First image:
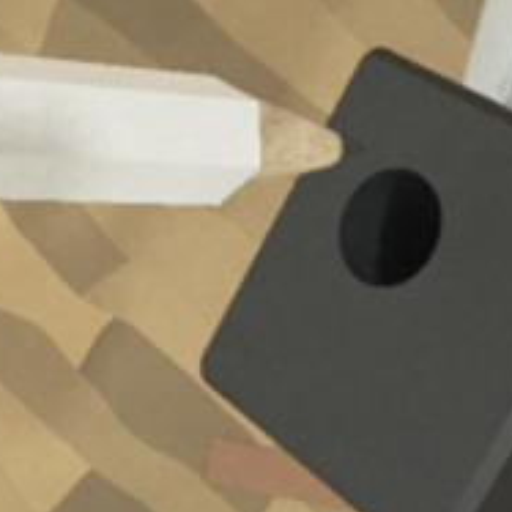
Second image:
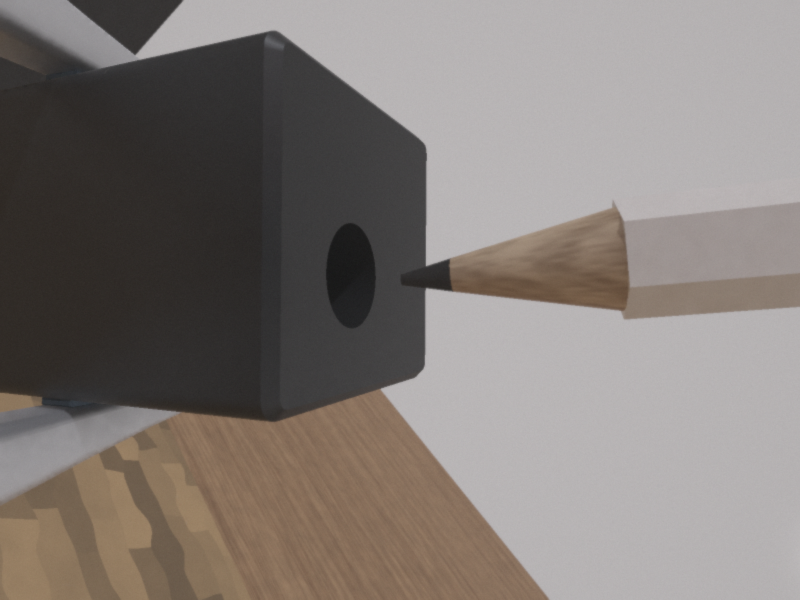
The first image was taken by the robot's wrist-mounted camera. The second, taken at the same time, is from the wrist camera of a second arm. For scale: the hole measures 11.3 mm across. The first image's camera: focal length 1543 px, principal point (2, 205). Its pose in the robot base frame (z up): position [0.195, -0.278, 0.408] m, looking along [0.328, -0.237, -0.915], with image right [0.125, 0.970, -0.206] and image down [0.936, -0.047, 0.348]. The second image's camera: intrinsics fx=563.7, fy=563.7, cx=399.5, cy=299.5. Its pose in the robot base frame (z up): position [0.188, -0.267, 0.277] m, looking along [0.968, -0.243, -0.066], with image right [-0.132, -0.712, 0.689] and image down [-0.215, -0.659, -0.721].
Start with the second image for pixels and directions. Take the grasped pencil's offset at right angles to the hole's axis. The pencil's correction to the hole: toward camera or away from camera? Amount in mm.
Away from camera, 5.6 mm.
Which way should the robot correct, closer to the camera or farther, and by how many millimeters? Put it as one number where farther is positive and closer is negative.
+5.6 mm
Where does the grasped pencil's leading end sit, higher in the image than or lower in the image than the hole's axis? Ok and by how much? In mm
lower, 0.4 mm
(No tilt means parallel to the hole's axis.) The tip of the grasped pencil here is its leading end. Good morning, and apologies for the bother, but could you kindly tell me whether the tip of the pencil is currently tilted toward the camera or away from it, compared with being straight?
Toward
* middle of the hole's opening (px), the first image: (388, 227)
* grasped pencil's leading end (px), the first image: (360, 150)
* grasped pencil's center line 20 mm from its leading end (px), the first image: (207, 139)
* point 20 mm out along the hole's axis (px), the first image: (248, 177)
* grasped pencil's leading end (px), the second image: (401, 279)
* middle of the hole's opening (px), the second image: (353, 275)
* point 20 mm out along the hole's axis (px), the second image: (543, 273)
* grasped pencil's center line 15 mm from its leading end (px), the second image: (569, 263)
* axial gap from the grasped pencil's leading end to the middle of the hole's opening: 8.0 mm
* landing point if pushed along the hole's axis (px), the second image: (326, 280)
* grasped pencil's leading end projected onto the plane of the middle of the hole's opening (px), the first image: (412, 171)
